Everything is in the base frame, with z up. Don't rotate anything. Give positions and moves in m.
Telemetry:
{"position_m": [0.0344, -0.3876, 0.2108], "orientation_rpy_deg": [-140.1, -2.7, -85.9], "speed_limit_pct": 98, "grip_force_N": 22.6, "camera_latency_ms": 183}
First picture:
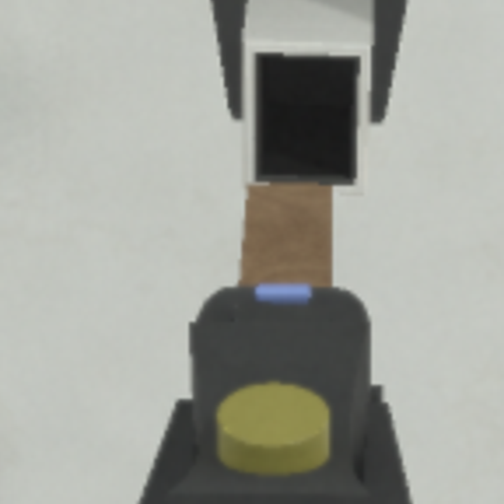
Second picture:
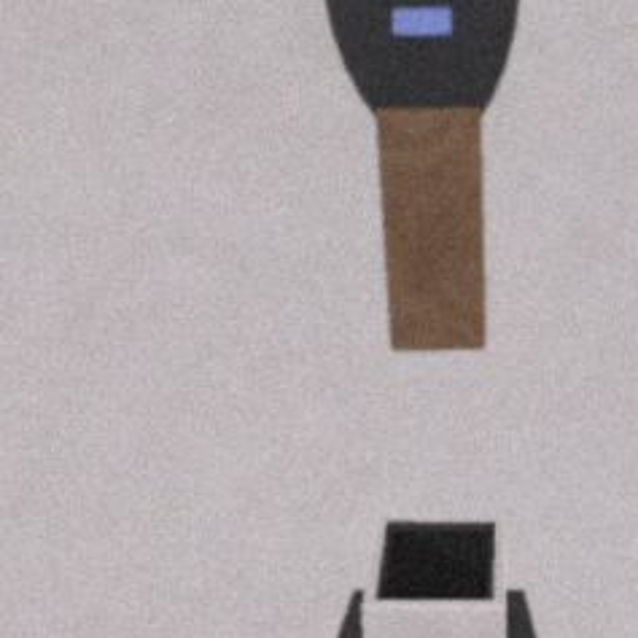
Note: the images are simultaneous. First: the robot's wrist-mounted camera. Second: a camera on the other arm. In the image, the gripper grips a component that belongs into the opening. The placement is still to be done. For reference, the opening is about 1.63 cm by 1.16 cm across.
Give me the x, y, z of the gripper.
[0.0344, -0.3876, 0.2108]
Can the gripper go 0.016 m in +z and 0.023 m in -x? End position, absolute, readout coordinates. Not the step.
[0.0114, -0.3876, 0.2268]
